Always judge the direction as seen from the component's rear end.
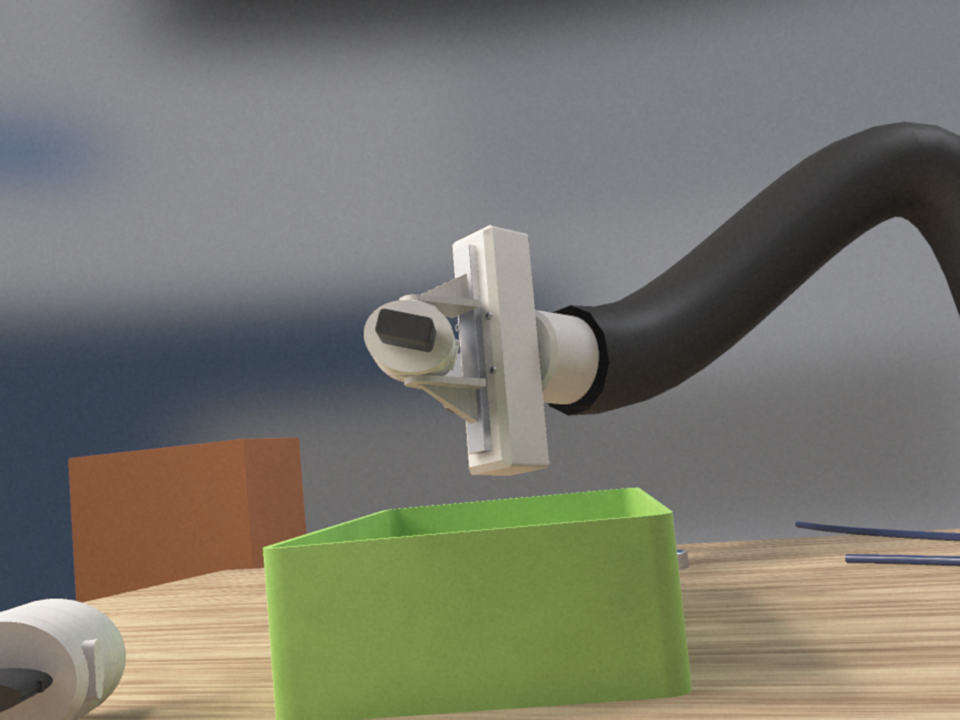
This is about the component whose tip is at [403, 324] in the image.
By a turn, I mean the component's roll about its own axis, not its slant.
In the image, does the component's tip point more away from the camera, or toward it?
toward

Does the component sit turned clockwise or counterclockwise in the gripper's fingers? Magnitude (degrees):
counterclockwise, 16.6 degrees
